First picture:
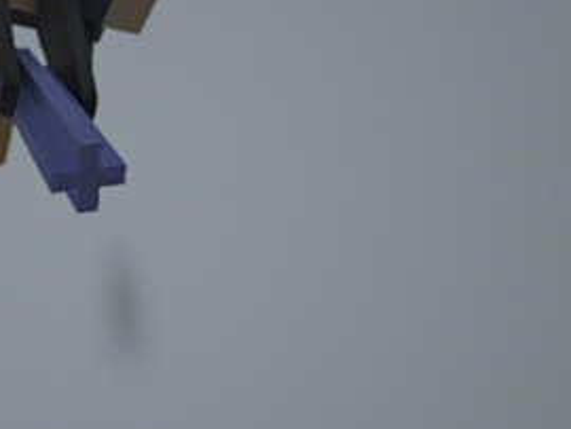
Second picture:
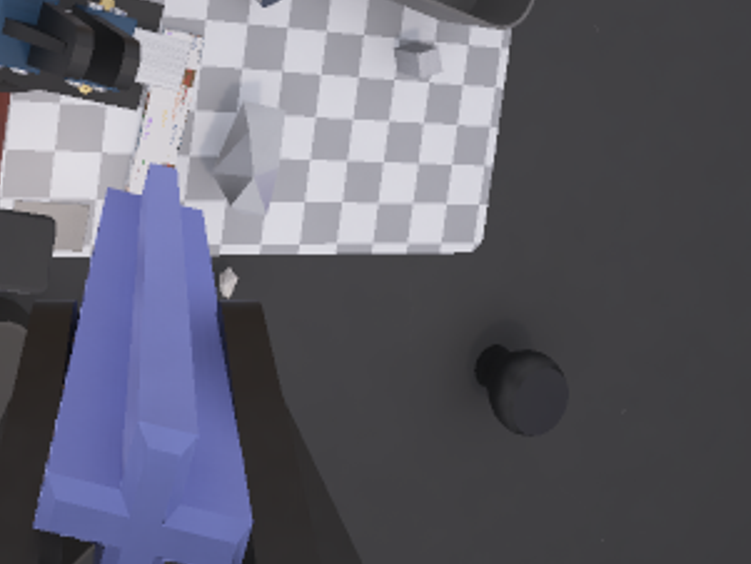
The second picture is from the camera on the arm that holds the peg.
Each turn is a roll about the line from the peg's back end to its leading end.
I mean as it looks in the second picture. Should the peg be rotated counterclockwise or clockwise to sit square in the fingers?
counterclockwise
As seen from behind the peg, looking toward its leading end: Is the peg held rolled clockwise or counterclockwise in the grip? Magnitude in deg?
14° clockwise
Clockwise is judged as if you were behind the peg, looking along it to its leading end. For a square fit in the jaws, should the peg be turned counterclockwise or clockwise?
counterclockwise
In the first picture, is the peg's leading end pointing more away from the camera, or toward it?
toward
